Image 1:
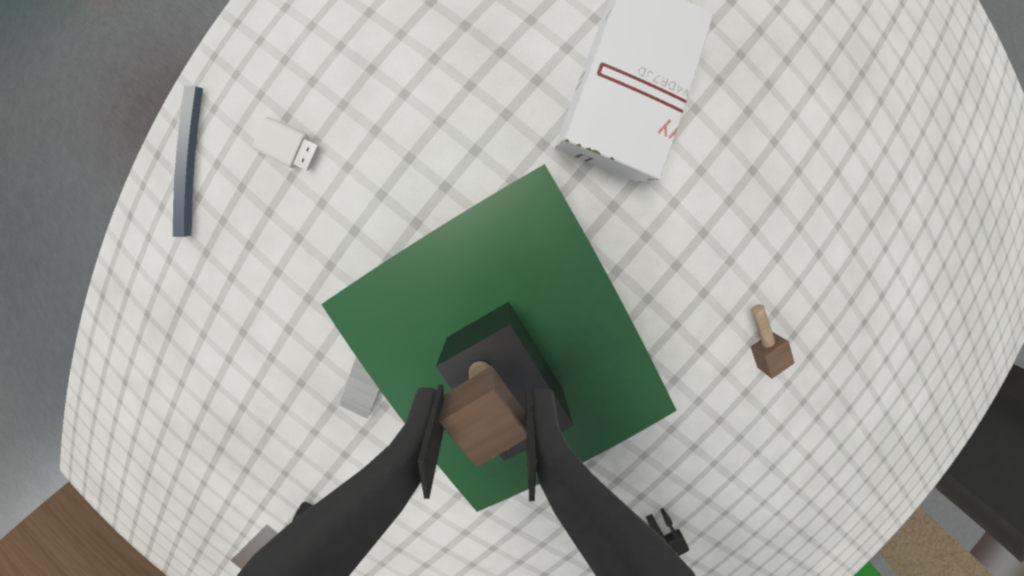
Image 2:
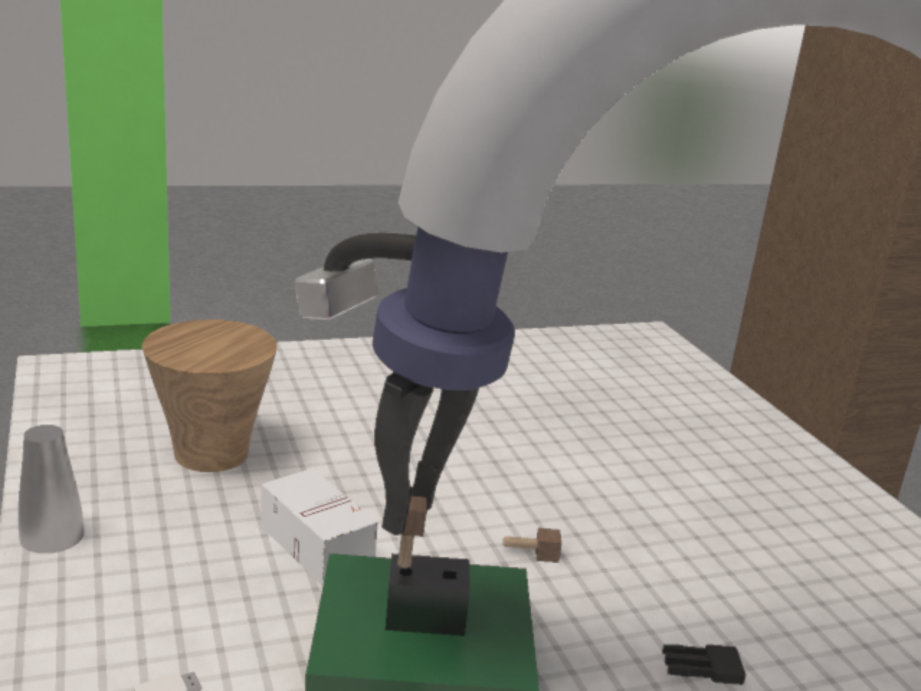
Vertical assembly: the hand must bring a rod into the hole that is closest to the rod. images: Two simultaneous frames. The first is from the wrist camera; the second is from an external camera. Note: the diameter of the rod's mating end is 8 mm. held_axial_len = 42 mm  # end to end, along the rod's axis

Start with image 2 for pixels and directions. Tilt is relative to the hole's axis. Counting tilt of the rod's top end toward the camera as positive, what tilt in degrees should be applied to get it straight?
4°
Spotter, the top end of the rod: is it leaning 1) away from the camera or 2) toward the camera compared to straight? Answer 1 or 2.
1
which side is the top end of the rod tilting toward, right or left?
right
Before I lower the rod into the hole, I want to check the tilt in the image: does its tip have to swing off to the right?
Yes
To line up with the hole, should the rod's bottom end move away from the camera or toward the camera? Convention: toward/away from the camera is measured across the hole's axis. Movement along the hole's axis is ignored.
Toward
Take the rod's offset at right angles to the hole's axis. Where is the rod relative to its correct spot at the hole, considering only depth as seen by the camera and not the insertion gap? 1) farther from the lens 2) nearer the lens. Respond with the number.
1
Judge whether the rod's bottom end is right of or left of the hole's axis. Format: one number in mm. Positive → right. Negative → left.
-1.4
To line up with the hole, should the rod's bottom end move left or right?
Right
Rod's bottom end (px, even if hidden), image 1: x=480, y=370
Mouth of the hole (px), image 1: x=480, y=370
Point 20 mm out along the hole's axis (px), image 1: x=477, y=394
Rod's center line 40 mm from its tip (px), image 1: x=485, y=426
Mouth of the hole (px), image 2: x=405, y=571
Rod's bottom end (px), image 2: x=404, y=565
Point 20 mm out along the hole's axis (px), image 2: x=408, y=544
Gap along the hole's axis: 4.0 mm
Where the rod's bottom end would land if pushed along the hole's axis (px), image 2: x=403, y=570
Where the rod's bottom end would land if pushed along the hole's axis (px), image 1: x=480, y=366
